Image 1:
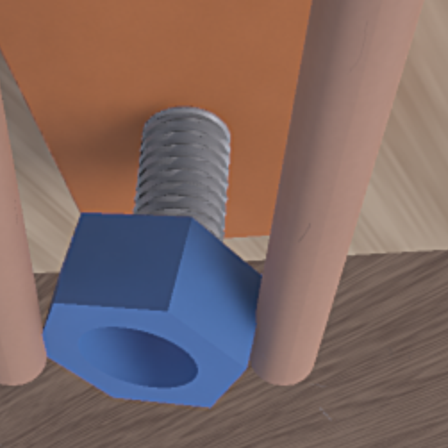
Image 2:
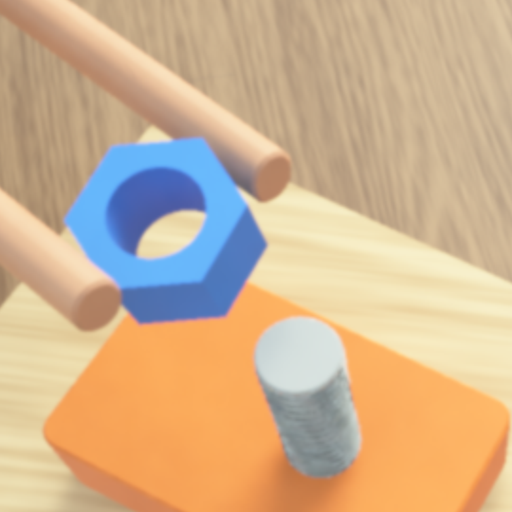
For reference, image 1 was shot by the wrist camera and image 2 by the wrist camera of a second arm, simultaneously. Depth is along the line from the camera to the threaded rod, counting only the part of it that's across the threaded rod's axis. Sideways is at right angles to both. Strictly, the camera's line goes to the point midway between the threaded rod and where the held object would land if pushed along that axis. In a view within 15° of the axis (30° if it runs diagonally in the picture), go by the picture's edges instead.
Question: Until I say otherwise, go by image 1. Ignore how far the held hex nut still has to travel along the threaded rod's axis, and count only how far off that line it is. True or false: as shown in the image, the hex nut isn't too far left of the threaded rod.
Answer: False
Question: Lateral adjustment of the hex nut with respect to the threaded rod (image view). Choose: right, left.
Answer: Right
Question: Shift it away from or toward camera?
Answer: Away
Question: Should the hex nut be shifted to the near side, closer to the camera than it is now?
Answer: No
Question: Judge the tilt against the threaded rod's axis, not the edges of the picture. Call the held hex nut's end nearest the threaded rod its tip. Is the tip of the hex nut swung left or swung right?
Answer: It's swung right.
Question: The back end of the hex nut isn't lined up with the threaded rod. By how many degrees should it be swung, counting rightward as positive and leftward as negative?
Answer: +8.1°
